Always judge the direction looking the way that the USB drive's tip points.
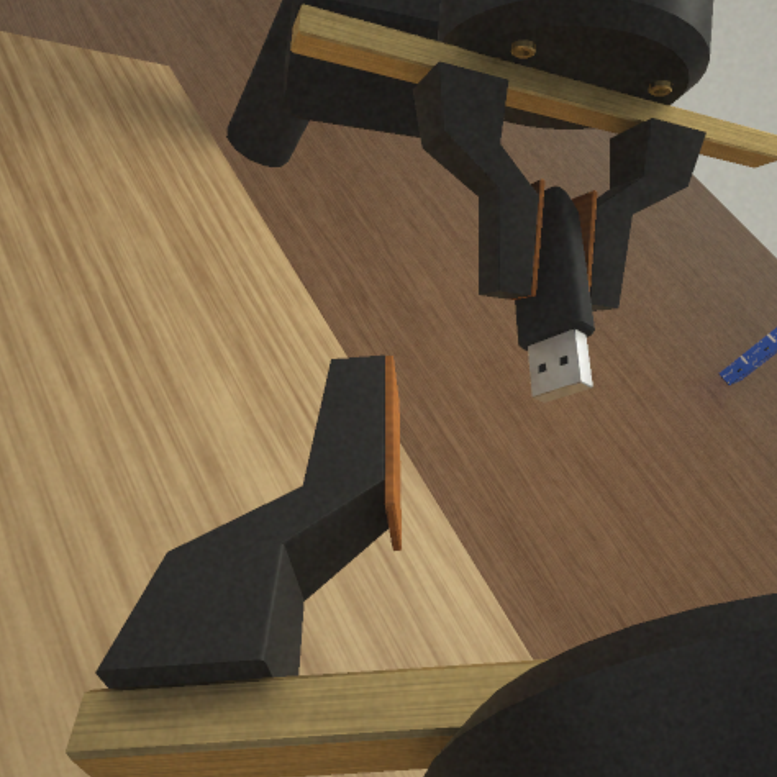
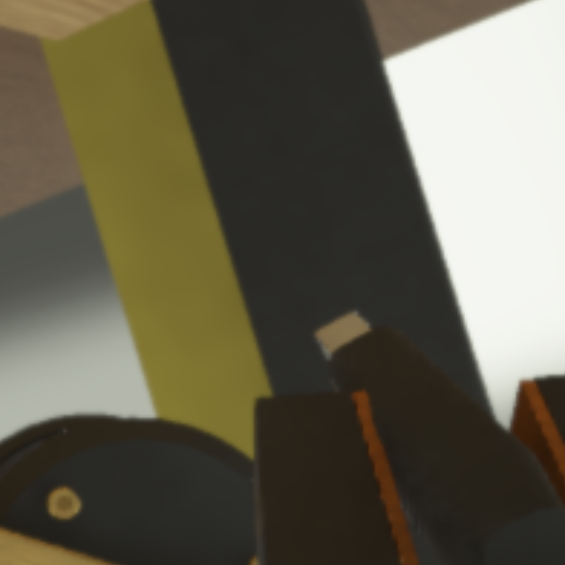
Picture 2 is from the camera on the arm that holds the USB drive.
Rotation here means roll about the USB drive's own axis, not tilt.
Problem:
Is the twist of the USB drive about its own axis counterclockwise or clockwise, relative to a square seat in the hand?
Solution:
counterclockwise
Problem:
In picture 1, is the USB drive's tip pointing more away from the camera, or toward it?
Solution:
toward
